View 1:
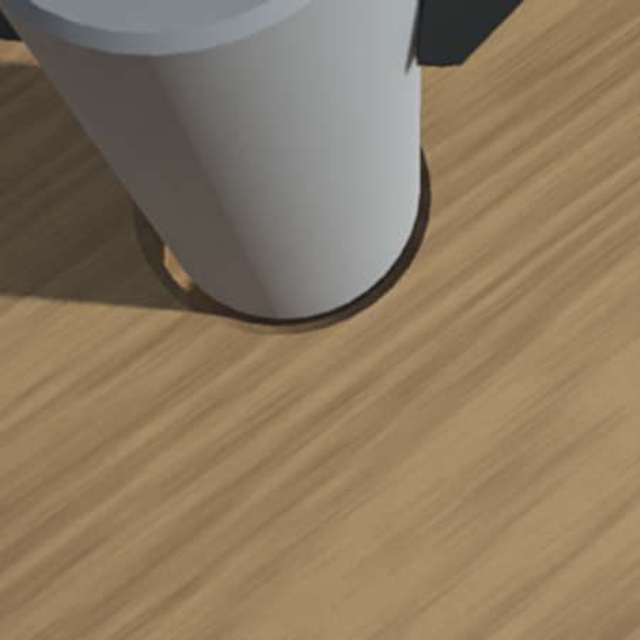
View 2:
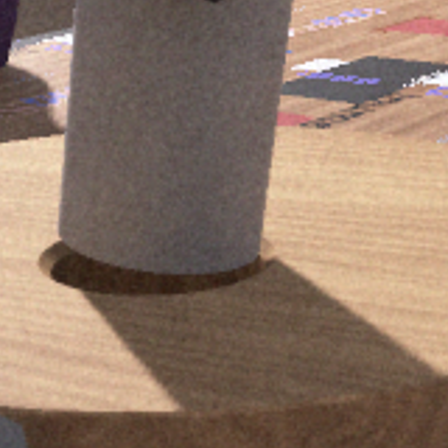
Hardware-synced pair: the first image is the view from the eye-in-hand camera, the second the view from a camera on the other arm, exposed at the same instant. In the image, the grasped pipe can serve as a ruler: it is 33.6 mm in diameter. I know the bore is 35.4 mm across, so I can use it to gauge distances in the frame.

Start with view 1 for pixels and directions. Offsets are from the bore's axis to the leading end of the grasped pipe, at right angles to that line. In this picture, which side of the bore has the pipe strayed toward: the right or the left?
It has strayed toward the right.
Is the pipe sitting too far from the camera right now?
No
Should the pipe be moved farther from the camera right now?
Yes
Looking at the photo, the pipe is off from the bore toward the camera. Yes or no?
Yes
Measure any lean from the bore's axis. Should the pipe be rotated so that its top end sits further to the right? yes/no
yes
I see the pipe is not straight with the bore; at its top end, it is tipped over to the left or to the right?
It is tipped to the left.
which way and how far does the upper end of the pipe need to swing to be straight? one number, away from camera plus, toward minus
+7°
